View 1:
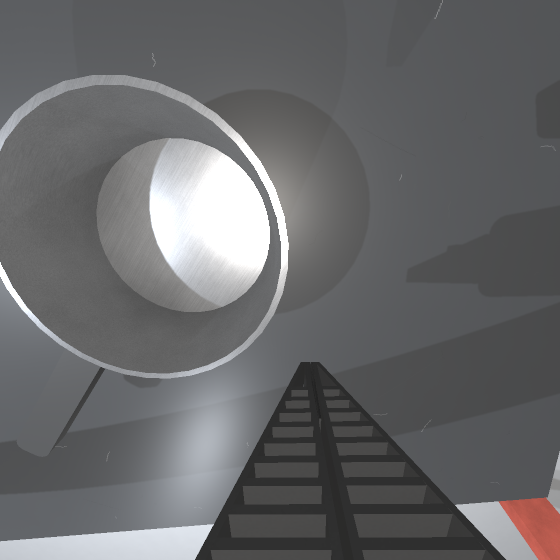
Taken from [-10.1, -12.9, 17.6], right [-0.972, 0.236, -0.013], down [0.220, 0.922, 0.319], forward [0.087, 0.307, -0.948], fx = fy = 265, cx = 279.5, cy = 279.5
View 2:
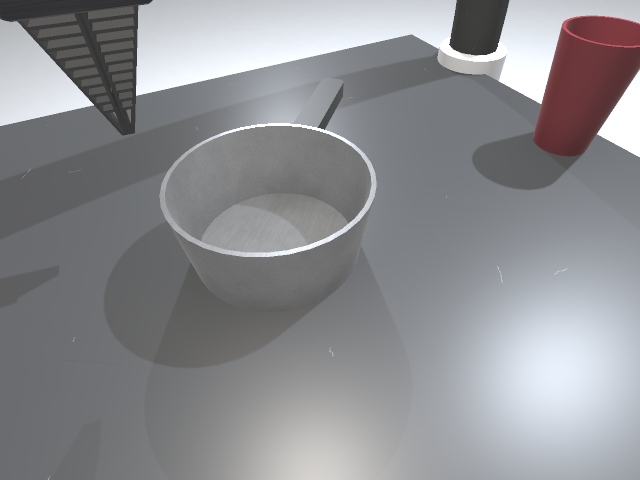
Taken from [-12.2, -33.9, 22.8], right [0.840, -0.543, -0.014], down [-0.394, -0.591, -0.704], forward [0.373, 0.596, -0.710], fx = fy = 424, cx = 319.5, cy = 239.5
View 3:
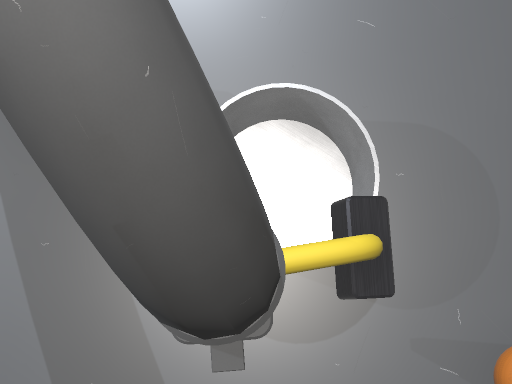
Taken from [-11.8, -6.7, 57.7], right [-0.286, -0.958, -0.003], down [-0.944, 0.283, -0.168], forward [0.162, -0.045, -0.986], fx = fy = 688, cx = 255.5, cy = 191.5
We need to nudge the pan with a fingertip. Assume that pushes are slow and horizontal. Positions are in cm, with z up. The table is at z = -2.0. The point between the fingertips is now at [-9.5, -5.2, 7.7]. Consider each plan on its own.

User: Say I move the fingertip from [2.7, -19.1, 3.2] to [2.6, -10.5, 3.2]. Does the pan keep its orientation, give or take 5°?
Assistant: No.

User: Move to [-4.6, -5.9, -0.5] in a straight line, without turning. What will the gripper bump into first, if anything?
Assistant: The pan

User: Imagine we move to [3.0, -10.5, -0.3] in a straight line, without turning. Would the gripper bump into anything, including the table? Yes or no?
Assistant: Yes
